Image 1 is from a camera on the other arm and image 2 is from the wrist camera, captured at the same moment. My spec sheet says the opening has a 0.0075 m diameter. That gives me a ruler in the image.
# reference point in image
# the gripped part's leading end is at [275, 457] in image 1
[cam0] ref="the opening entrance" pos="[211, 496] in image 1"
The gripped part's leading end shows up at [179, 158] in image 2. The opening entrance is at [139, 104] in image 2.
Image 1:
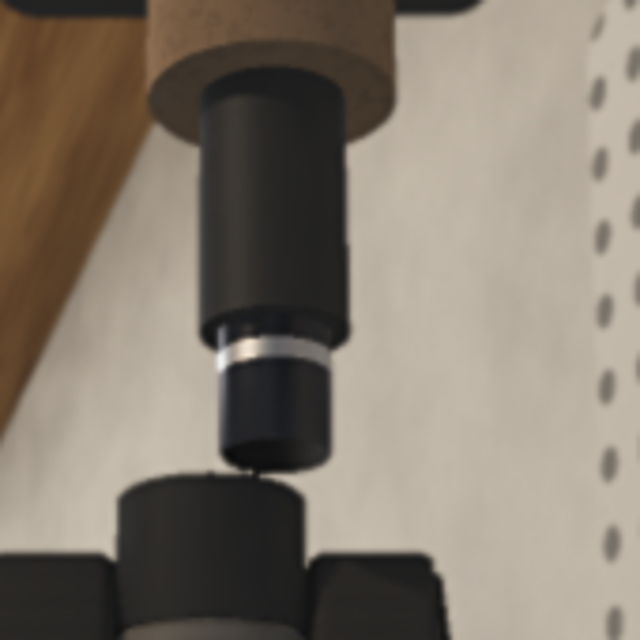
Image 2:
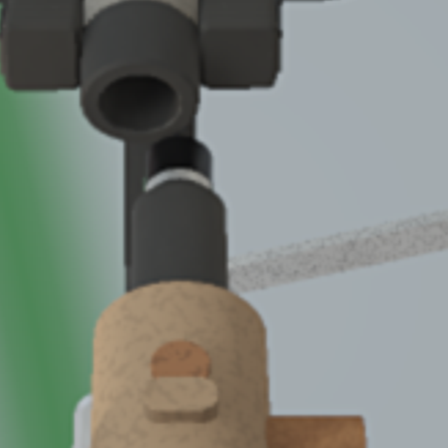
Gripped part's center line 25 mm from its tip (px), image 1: [271, 69]
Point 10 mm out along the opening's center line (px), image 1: [211, 338]
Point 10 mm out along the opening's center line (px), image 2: [138, 183]
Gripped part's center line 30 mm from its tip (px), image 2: [180, 403]
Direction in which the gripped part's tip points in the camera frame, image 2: [0.00, -0.75, 0.67]
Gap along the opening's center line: 0.3 mm
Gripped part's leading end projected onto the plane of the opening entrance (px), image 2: [179, 156]
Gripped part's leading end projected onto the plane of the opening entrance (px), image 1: [276, 462]
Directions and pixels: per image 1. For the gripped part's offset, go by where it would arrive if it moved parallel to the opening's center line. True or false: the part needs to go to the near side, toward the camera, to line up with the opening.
False
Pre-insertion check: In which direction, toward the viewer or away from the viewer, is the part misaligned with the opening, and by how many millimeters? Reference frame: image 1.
Toward the viewer, 7.1 mm
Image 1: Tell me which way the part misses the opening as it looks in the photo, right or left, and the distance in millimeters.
Right, 3.8 millimeters
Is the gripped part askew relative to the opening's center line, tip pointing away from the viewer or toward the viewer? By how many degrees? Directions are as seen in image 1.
Toward, 3°
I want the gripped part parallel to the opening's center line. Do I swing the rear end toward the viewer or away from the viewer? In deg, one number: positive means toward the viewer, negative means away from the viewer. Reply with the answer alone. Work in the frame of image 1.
3
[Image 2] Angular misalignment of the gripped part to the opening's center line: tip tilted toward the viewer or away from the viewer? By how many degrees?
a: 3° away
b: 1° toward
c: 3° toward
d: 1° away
a
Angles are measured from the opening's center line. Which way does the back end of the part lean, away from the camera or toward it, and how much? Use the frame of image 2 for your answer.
Toward the camera, 3 degrees.
